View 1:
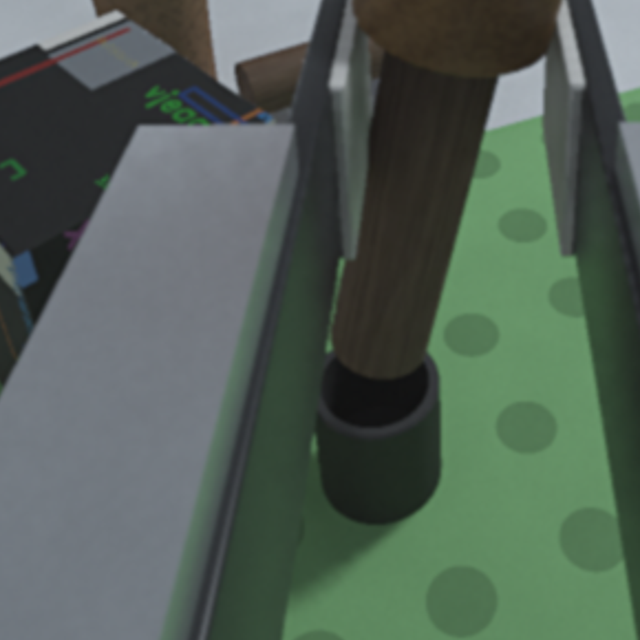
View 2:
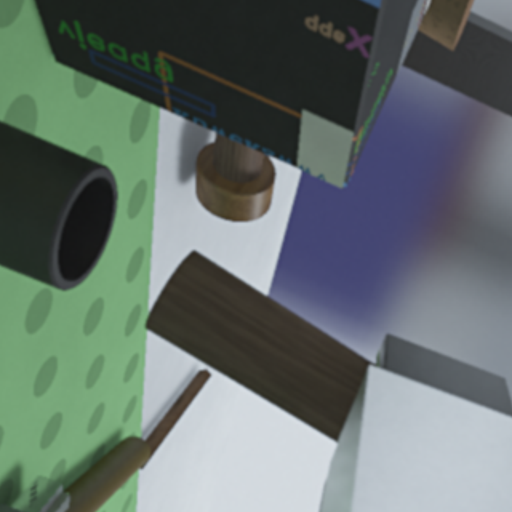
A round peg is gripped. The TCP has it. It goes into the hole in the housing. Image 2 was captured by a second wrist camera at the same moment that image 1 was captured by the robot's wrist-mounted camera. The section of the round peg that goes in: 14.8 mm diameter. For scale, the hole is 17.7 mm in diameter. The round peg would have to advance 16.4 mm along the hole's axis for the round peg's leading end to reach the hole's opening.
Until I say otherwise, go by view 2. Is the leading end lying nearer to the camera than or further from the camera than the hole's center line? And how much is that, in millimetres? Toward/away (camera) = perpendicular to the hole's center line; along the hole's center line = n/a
4.4 mm nearer
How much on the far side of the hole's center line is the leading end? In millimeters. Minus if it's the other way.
-4.4
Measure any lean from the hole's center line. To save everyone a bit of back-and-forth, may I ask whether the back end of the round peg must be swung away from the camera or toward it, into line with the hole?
Toward
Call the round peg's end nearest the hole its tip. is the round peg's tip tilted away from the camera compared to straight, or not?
no
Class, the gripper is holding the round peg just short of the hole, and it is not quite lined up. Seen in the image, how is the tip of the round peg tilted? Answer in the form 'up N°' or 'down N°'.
up 10°
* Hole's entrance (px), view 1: (375, 381)
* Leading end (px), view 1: (379, 338)
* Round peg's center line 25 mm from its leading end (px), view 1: (408, 212)
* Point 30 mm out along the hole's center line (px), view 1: (365, 246)
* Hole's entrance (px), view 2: (87, 230)
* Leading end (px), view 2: (170, 289)
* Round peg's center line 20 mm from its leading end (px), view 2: (281, 357)
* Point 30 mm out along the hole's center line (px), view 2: (264, 303)
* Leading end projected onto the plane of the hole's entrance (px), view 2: (68, 247)
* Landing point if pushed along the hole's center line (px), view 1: (384, 409)
